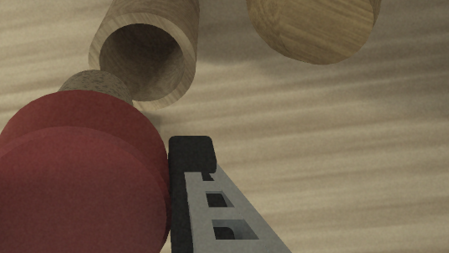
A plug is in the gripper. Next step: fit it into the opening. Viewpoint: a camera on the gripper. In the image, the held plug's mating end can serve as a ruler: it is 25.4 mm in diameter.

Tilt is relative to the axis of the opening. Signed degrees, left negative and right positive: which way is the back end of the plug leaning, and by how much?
+5°
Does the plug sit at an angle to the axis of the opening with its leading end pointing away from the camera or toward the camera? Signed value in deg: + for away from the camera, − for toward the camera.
6
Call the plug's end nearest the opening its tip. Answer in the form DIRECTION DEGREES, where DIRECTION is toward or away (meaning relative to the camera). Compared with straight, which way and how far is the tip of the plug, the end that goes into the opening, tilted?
away 6
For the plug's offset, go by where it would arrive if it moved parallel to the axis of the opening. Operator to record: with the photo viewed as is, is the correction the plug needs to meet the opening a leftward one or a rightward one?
Rightward
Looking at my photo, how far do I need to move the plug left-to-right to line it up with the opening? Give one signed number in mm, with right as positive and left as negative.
+9 mm
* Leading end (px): (94, 104)
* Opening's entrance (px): (141, 63)
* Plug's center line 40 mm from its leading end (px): (76, 196)
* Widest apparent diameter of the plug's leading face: 75 px
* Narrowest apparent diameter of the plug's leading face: 67 px
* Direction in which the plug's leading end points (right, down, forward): [0.00, -0.37, 0.93]
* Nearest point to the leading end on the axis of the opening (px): (129, 107)
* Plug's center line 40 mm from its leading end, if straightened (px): (53, 208)
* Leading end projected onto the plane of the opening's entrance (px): (111, 61)
